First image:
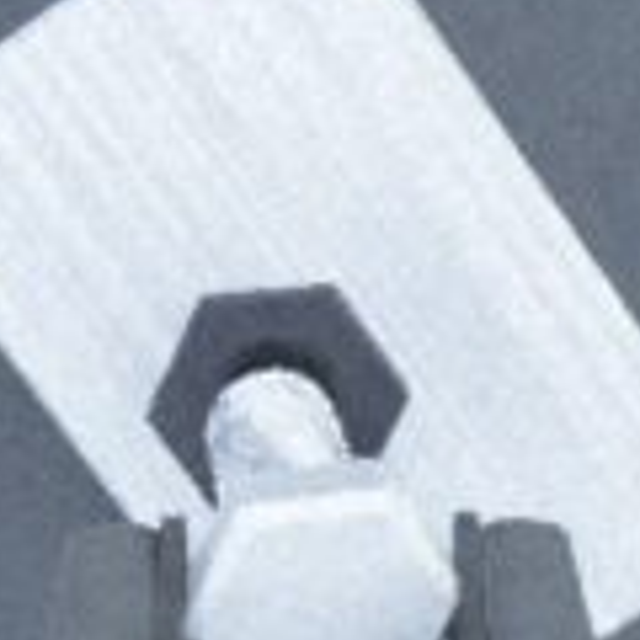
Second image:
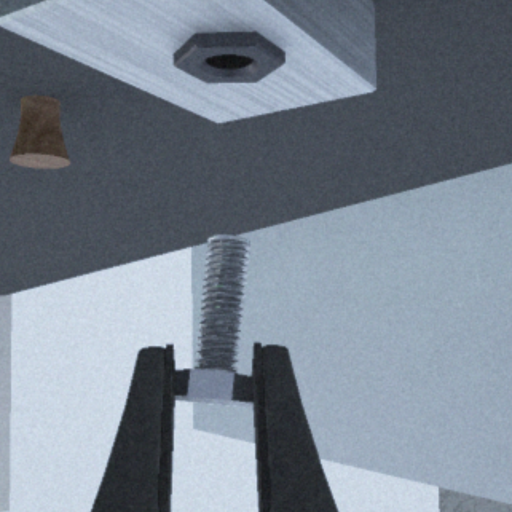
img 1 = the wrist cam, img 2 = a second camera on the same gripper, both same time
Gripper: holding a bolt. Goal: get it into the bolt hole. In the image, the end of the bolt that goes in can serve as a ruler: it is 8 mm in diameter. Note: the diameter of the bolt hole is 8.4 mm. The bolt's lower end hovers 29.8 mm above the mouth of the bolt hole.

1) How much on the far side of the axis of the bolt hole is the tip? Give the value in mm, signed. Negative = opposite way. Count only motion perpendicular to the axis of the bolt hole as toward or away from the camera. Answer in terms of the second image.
5
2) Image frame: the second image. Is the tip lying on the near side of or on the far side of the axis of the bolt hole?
far side
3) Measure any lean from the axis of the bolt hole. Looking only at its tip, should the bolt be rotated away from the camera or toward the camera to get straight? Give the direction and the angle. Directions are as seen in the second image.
Toward the camera, 6°
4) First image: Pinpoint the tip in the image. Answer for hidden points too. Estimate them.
(270, 432)
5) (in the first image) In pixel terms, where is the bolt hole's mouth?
(278, 408)
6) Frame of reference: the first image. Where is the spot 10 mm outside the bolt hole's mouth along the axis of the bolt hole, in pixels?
(275, 439)
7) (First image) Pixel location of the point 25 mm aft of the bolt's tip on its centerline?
(318, 591)
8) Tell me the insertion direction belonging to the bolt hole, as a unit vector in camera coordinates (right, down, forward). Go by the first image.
[-0.06, -0.18, 0.98]
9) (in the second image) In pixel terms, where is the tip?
(229, 240)
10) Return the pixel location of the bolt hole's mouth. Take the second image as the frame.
(229, 66)
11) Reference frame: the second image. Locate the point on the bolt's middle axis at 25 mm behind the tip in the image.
(214, 380)
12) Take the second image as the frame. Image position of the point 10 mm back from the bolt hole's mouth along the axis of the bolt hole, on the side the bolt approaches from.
(229, 122)
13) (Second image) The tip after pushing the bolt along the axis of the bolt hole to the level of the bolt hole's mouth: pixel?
(227, 77)
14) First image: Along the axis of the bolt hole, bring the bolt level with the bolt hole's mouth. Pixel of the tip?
(279, 339)
